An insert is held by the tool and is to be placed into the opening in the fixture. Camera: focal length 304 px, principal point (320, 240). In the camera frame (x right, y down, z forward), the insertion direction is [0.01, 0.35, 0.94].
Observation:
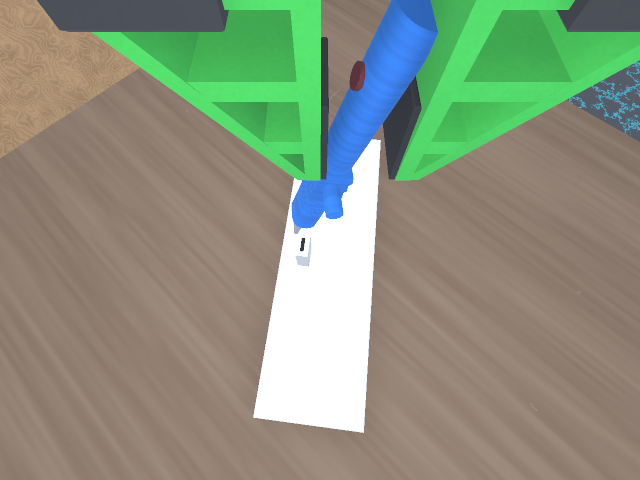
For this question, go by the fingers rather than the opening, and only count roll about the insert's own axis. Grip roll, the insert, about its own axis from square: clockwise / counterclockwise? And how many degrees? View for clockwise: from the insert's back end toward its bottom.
Counterclockwise, 6 degrees

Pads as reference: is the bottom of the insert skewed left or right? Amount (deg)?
Left, 18 degrees

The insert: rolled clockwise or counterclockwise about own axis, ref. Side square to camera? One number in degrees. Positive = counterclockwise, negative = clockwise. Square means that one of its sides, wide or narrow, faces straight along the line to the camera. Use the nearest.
31

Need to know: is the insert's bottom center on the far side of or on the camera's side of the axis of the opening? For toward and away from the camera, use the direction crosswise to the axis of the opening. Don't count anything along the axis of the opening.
Far side

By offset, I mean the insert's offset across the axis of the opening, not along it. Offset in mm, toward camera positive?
-2.2 mm

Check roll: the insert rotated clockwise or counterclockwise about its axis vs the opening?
Counterclockwise

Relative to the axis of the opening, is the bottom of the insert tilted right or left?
Left

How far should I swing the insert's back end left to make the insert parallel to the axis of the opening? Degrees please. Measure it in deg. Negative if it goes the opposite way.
19

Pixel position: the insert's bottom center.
(295, 227)

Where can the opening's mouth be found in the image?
(302, 244)

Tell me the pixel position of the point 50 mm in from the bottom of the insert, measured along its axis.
(355, 123)

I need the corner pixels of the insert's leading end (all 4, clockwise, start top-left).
(293, 221), (296, 221), (297, 234), (294, 234)

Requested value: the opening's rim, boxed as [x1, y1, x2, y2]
[299, 237, 305, 251]

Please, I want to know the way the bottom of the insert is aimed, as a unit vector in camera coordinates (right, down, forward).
[-0.31, 0.38, 0.87]

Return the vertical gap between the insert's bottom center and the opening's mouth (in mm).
12.0 mm

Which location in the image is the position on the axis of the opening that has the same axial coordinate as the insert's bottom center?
(300, 232)

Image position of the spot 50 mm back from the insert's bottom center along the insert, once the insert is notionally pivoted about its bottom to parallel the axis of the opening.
(273, 123)
